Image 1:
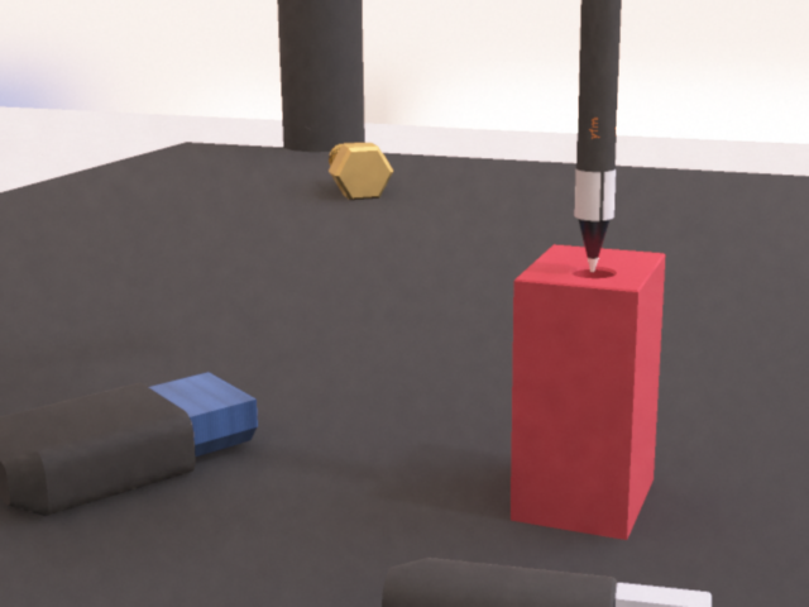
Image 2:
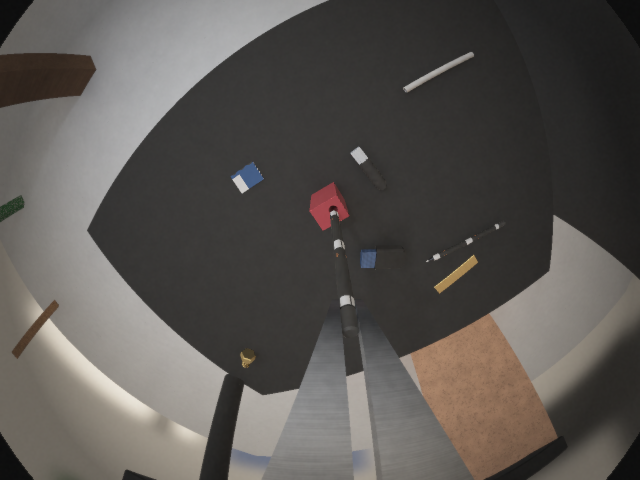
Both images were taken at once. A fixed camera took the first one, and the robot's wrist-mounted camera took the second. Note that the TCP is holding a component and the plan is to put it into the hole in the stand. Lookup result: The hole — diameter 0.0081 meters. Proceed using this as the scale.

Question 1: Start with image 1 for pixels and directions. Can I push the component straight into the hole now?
Yes. It's lined up and straight, so slide it straight in.
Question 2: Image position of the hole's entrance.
(593, 272)
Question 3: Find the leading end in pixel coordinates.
(592, 271)
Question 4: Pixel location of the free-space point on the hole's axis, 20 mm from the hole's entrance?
(596, 170)
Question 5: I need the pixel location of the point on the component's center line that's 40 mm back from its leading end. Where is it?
(599, 62)
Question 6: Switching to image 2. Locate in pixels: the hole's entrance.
(333, 209)
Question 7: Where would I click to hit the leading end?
(333, 210)
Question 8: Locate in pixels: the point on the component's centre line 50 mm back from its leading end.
(337, 234)
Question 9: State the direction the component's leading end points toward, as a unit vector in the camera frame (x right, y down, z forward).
[0.00, -0.47, 0.89]
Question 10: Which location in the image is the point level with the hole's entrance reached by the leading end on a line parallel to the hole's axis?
(333, 210)
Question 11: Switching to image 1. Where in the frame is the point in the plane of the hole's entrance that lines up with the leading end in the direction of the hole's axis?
(592, 271)
